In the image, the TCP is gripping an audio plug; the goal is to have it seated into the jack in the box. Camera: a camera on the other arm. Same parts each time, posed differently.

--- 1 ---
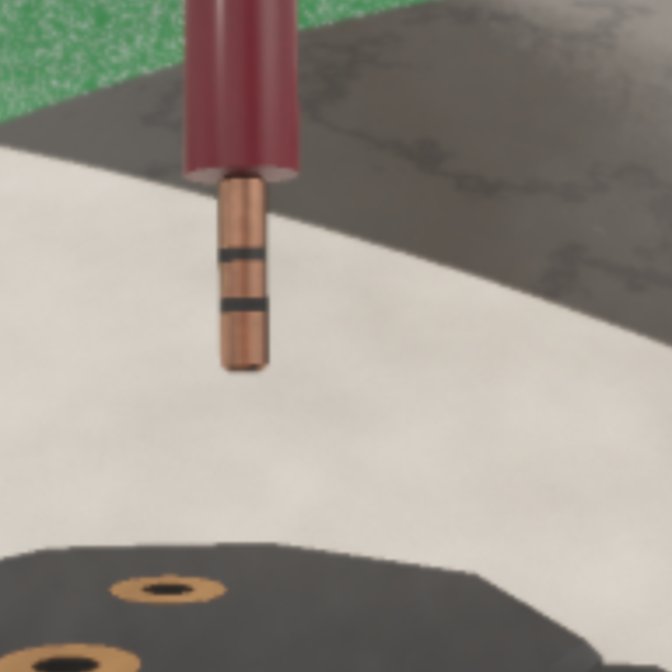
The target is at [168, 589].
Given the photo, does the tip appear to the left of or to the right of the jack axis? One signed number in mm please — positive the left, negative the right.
-5

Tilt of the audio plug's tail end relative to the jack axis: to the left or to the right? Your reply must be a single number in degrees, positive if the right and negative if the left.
-3
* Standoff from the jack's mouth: 16 mm

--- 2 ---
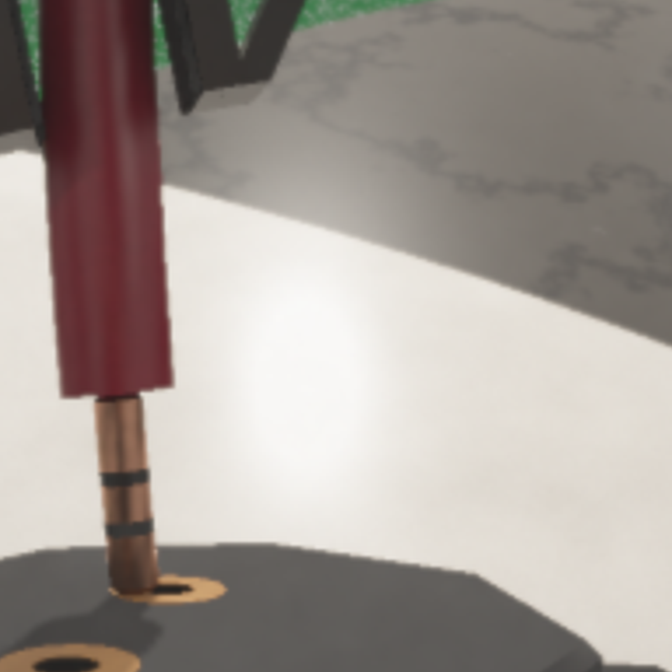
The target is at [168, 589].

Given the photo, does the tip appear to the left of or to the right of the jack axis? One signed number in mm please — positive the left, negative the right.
2

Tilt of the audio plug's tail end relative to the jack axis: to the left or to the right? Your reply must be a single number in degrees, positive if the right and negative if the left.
-5
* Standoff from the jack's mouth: 0 mm

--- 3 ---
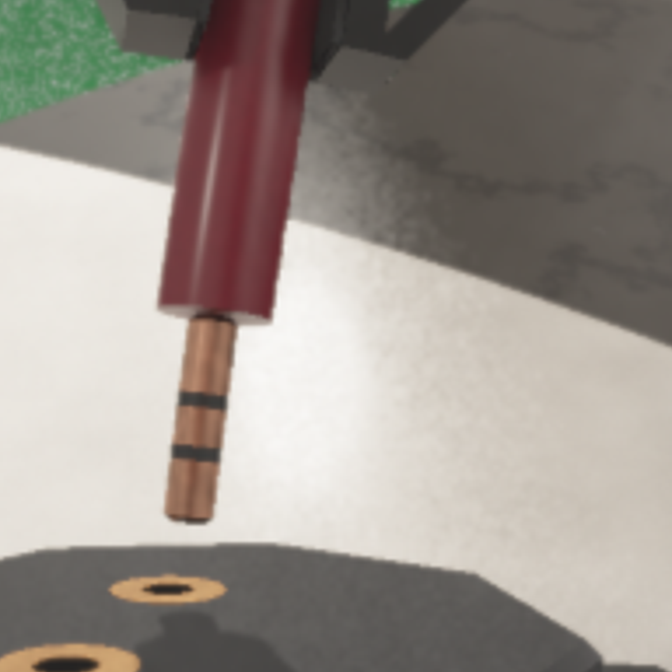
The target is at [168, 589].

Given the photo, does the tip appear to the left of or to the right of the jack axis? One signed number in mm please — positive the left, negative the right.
-1

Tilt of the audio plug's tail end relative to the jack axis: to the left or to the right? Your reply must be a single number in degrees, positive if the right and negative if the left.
6
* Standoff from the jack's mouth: 6 mm

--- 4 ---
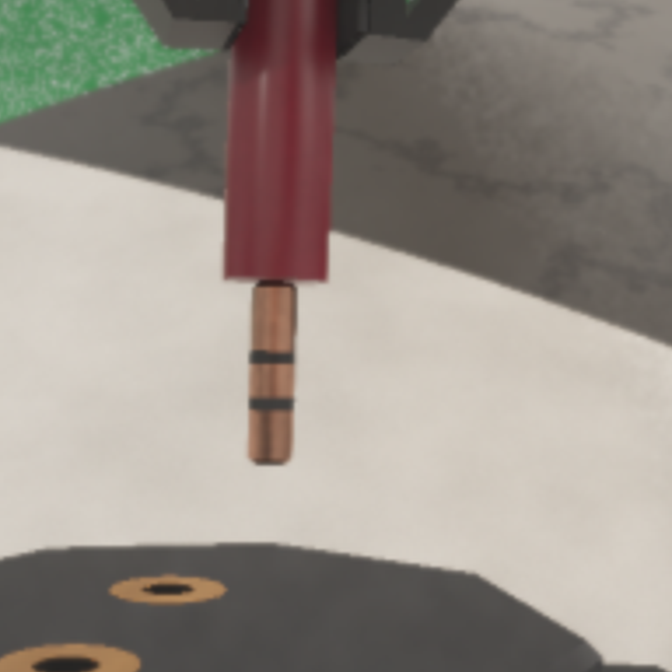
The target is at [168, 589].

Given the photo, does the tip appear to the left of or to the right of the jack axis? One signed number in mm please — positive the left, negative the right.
-7

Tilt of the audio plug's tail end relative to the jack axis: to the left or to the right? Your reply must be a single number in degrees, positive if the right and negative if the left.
0
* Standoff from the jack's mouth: 8 mm

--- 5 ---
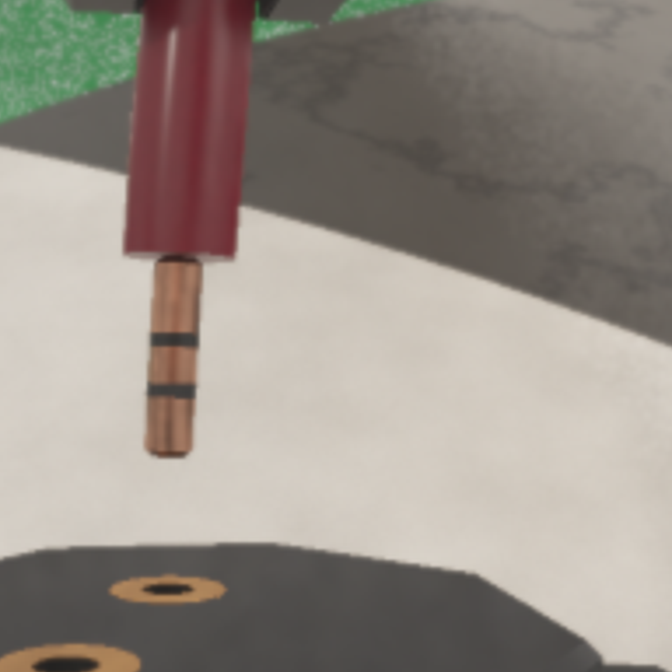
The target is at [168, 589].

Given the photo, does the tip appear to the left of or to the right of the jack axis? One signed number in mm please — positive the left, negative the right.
0

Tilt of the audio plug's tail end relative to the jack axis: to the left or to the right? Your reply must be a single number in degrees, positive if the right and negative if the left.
2
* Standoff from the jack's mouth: 10 mm

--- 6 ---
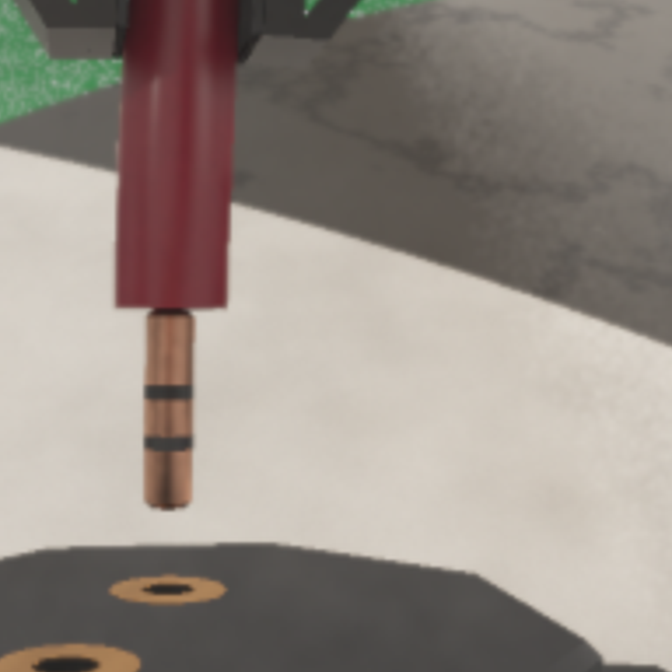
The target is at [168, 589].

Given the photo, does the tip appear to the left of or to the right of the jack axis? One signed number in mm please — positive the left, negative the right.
0

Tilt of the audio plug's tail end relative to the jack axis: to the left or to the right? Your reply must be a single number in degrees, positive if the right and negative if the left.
0
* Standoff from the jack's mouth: 6 mm

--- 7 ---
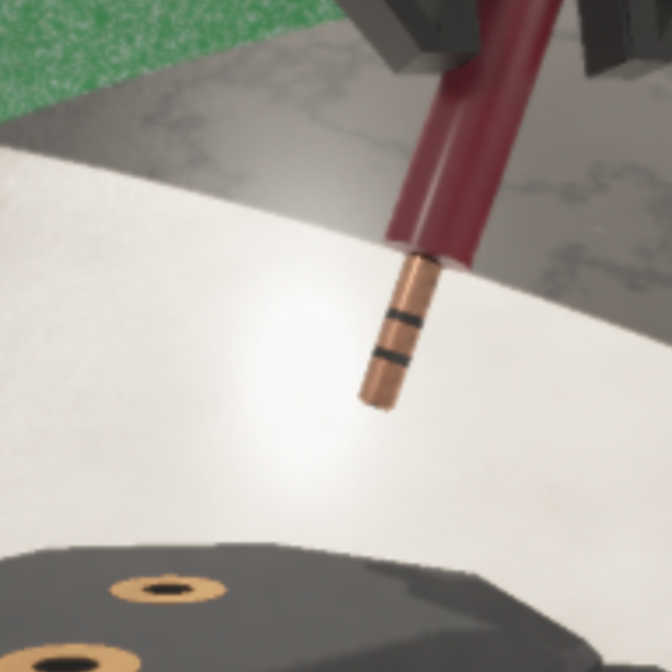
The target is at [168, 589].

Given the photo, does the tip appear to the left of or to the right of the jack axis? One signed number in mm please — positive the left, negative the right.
-16

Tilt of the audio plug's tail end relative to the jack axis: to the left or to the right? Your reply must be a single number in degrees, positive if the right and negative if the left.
17
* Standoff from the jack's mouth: 12 mm
